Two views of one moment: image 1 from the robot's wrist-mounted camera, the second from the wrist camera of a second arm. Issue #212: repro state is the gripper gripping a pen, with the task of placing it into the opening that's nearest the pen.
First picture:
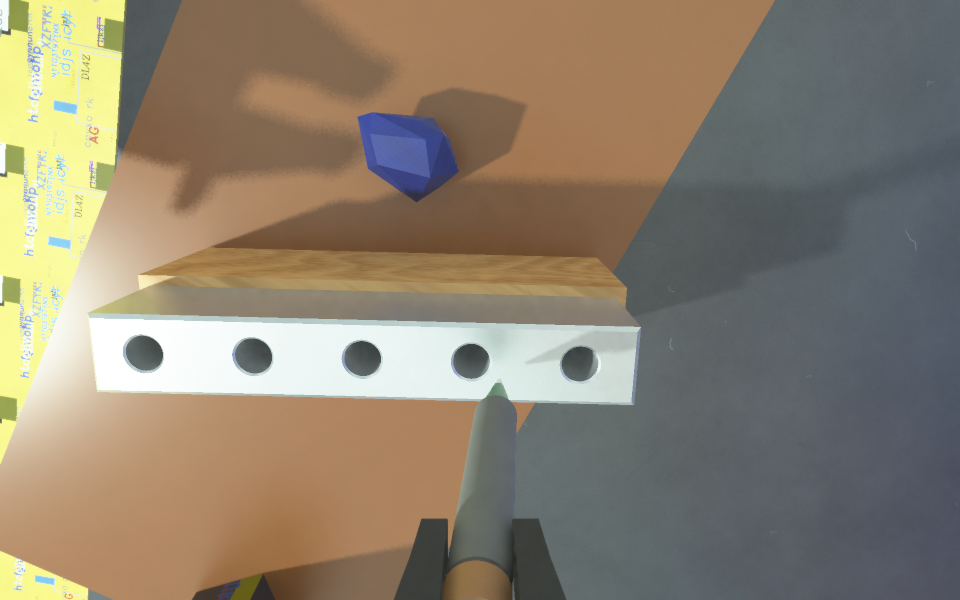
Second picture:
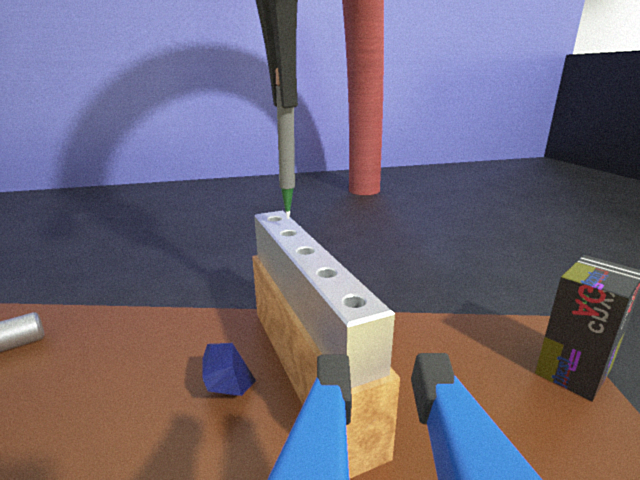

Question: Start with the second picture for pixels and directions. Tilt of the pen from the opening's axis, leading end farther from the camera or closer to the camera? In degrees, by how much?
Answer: Farther, 4°
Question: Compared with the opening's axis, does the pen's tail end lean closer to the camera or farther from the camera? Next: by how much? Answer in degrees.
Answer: Closer, 4°
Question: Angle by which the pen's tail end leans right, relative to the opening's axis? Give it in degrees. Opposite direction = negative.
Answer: 1
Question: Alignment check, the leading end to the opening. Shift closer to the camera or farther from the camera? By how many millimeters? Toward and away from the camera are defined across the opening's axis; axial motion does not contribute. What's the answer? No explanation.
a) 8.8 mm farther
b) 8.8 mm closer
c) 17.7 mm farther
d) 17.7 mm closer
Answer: b
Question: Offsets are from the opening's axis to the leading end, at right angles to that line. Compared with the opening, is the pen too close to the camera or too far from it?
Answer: Too far
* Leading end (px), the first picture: (499, 380)
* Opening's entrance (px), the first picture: (471, 362)
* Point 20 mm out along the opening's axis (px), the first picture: (470, 386)
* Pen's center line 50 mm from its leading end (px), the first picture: (490, 461)
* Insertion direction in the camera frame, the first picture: [0.00, -0.24, 0.97]
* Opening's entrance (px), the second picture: (288, 233)
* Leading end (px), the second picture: (287, 218)
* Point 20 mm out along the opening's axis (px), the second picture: (287, 206)
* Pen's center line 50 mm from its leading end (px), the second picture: (286, 151)
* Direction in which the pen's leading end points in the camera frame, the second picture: [-0.02, 0.89, 0.45]
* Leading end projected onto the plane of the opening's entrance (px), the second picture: (288, 228)
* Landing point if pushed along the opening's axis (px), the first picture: (498, 371)
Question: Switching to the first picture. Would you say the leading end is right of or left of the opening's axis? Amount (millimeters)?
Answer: Right, 8.2 mm
